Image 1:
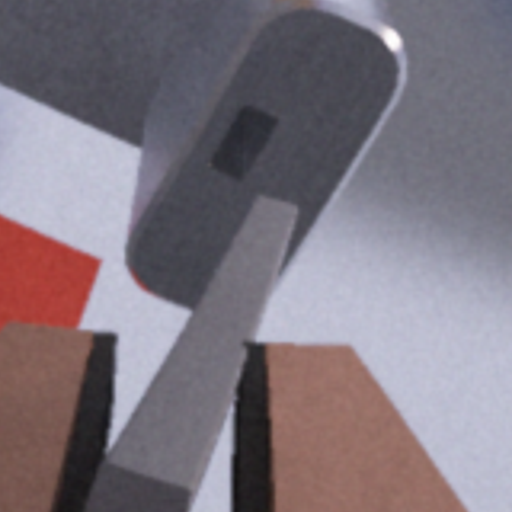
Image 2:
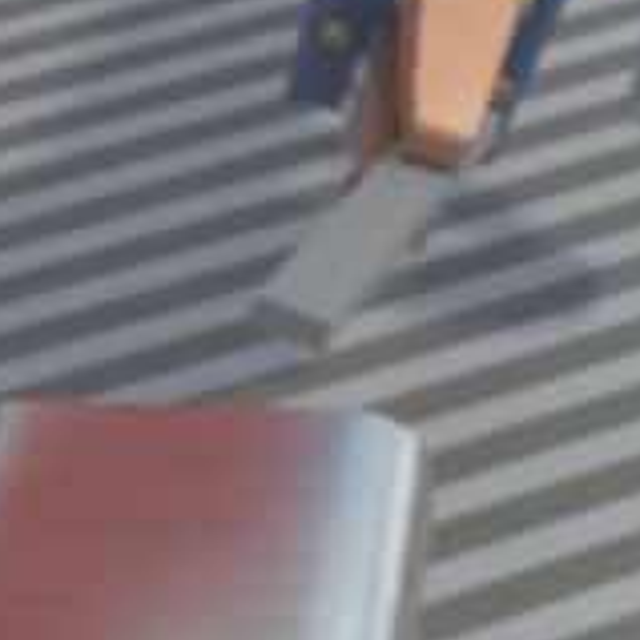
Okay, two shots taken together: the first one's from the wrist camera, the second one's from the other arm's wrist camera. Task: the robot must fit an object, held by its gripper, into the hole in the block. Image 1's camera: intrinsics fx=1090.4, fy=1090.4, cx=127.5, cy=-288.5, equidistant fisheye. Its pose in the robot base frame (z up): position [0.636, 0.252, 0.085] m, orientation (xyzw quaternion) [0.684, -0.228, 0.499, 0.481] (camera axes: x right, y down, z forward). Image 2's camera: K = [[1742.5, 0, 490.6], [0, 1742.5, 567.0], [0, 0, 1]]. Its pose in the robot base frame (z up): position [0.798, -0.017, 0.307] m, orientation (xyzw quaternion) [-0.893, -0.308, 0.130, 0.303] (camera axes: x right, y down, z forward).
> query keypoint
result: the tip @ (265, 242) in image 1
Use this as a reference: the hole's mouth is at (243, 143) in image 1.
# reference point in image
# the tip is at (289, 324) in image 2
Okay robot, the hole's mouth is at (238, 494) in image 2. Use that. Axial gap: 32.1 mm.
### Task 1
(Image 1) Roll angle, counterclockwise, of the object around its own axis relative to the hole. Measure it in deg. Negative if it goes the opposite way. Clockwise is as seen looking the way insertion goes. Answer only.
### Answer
13
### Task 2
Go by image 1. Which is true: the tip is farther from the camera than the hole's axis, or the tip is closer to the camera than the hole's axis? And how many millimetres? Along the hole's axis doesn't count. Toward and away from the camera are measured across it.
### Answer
1 mm closer
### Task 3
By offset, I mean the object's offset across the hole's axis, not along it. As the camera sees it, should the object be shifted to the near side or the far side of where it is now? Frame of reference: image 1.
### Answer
the far side
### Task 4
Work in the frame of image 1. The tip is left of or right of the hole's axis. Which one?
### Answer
right
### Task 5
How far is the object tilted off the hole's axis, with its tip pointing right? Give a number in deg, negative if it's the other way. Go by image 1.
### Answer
7
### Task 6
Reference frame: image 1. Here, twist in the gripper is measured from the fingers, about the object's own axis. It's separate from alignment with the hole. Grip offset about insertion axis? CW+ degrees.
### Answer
+11°
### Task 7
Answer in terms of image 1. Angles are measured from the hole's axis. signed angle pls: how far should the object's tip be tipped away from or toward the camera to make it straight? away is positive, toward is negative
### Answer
-19°
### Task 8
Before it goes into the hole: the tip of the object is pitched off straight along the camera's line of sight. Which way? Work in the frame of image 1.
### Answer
Away from the lens
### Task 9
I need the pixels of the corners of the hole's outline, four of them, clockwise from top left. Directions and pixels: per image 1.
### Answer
(243, 103), (280, 119), (242, 181), (206, 166)
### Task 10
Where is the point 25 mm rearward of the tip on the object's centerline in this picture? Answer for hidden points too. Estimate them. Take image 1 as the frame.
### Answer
(242, 295)
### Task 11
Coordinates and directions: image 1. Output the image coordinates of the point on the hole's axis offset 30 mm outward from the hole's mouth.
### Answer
(245, 243)
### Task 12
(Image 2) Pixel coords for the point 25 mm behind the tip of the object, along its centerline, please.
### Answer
(351, 253)
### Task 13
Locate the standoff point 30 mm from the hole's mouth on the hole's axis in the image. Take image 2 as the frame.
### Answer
(272, 342)
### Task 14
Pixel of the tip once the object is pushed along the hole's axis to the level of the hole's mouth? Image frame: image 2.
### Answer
(254, 486)
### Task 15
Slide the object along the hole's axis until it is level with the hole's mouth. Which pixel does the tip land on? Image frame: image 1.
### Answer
(259, 135)
